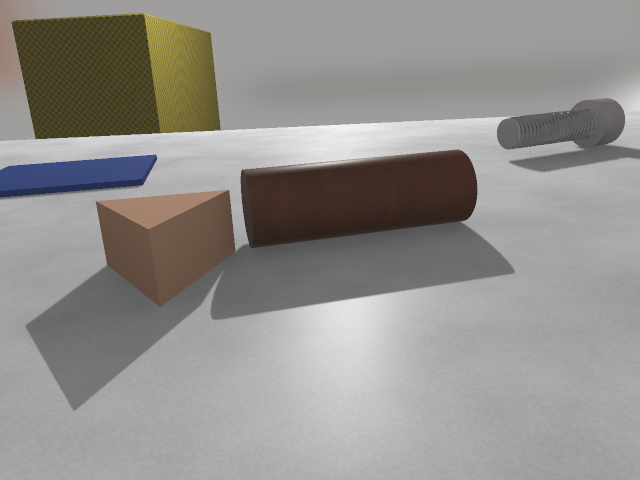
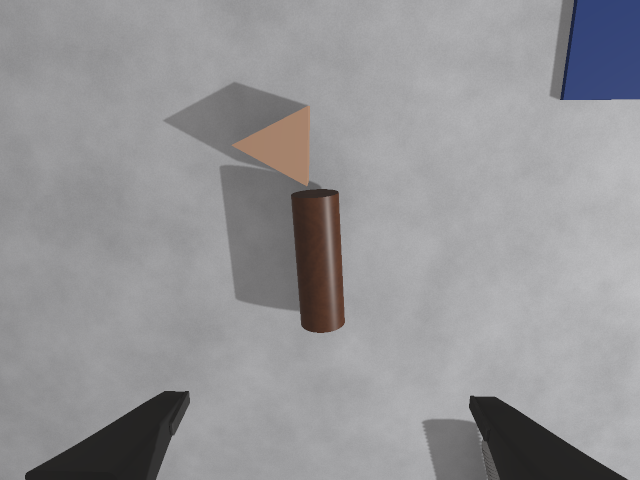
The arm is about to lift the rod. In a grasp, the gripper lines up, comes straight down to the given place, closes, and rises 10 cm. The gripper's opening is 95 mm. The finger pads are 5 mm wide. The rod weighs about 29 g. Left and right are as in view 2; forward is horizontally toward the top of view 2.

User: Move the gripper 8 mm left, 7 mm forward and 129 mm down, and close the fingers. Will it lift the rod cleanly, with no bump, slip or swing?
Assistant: Yes
